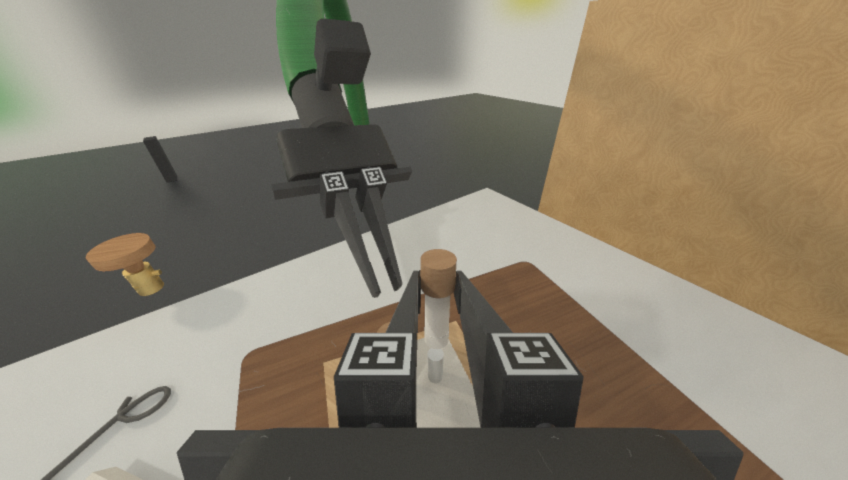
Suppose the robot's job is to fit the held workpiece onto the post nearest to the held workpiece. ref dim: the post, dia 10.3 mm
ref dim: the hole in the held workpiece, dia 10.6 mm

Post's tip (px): [435, 353]
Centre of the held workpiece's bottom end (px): [436, 339]
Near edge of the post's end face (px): [435, 361]
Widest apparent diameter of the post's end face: 16 px
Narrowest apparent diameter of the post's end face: 14 px
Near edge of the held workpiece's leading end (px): [436, 349]
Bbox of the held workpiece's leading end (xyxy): [424, 330, 448, 349]
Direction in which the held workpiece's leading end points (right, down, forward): [0.00, 0.86, 0.51]
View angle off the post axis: 33°
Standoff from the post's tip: 19 mm
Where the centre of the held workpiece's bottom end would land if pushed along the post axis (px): [436, 357]
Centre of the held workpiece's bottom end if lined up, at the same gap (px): [435, 335]
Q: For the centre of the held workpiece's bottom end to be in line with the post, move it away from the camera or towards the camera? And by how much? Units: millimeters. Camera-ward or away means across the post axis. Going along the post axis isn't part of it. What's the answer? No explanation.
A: Away, 3 mm
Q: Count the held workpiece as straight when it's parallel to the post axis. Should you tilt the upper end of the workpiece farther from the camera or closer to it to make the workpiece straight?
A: closer
